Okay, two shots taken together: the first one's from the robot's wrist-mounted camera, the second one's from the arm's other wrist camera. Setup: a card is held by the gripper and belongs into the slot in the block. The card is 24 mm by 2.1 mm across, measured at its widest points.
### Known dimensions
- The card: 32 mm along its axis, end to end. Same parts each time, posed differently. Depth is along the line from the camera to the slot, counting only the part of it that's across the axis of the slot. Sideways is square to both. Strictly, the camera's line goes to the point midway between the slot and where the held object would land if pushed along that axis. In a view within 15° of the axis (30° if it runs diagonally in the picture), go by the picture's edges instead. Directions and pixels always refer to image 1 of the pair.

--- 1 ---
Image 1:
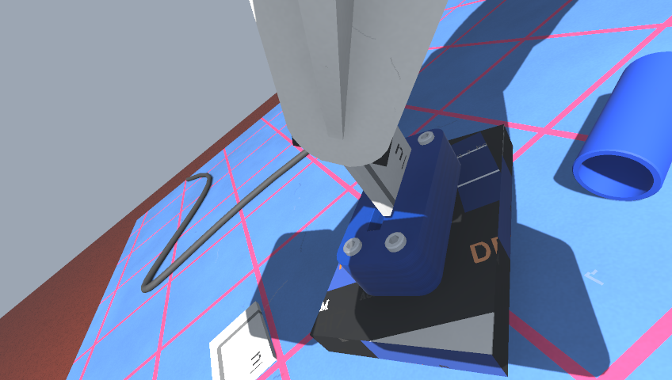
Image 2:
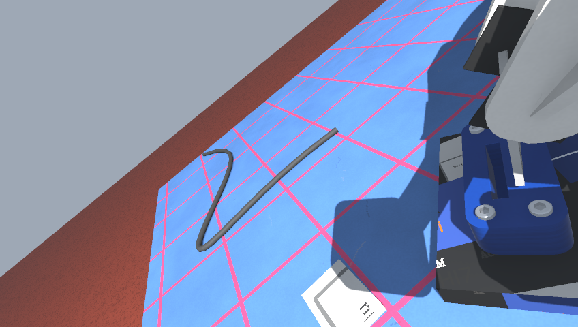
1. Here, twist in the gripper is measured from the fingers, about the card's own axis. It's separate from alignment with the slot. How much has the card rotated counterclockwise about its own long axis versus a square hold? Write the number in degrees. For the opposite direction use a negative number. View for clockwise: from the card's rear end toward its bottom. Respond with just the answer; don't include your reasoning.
-4.3
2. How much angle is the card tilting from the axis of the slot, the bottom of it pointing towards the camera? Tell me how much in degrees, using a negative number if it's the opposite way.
-7.2
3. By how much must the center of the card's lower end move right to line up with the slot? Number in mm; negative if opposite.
-5.5
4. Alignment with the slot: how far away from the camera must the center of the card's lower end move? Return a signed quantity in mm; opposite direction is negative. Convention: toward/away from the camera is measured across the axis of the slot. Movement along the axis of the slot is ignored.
3.5
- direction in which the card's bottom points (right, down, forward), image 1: [0.55, 0.63, 0.55]
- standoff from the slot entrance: 3.9 mm

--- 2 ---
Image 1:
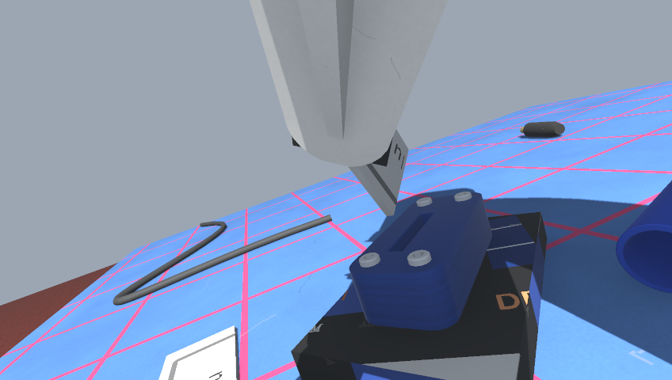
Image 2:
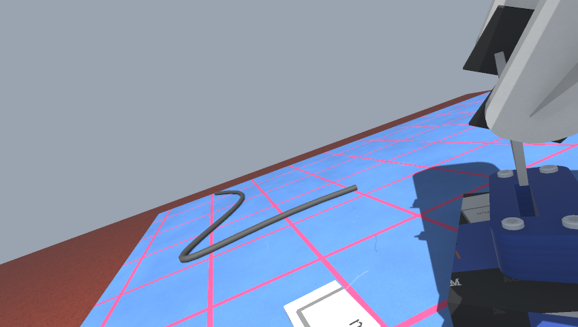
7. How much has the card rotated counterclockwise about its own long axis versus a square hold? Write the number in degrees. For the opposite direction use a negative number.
0.0
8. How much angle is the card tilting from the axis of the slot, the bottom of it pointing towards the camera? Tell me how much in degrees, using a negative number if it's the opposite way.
-29.5
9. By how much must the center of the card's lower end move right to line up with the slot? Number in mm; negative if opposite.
-0.1
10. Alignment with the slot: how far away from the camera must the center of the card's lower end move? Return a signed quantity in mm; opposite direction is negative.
0.1
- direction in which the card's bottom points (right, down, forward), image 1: [0.55, 0.63, 0.55]
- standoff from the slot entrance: 14.7 mm

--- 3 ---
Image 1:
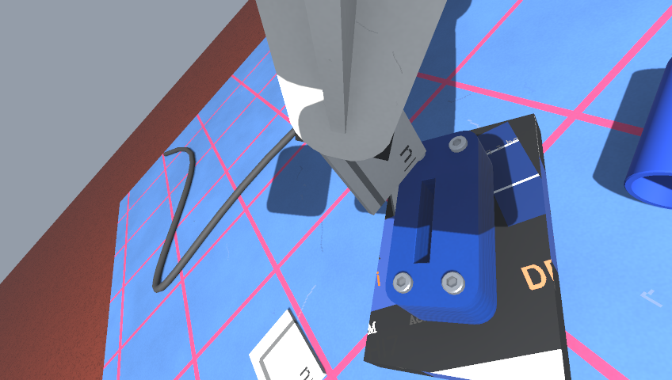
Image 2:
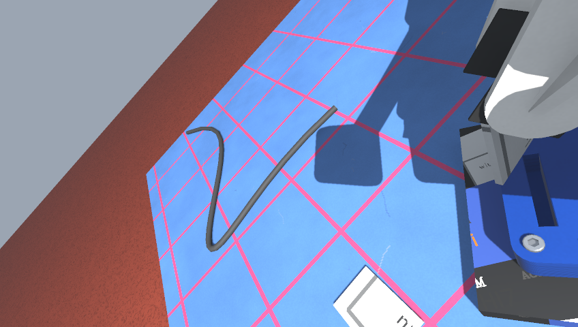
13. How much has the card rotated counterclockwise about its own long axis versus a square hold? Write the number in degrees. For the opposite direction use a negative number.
-29.5
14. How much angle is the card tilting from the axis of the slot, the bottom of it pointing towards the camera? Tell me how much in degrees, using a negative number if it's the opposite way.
5.3
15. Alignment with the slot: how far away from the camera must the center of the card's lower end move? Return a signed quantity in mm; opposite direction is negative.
-7.1
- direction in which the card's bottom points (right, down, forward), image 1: [0.55, 0.63, 0.55]
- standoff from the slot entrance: 10.3 mm
